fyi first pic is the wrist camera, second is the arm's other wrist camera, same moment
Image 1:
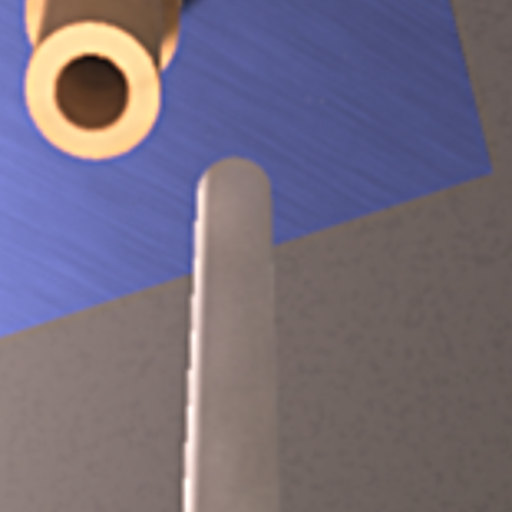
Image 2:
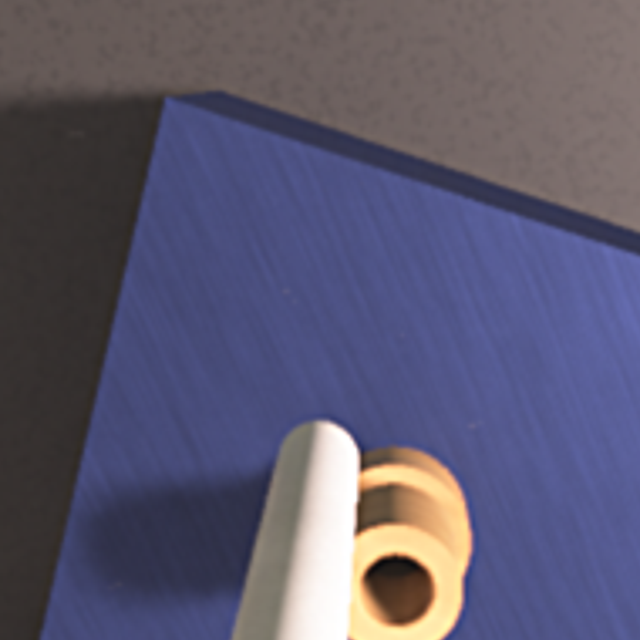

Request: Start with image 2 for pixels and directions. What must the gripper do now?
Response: Shift the held pipe 0.008 m right and 0.017 m down in the image. Then guide it straight in.
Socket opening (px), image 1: [92, 92]
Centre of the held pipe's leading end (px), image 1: [235, 193]
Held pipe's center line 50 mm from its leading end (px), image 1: [233, 403]
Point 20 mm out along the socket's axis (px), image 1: [83, 162]
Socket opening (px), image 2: [395, 591]
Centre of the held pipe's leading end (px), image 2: [318, 461]
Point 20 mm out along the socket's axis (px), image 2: [396, 637]
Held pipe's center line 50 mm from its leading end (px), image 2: [299, 579]
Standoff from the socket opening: 0.009 m
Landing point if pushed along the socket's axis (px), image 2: [320, 446]
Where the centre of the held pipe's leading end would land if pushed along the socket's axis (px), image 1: [234, 163]
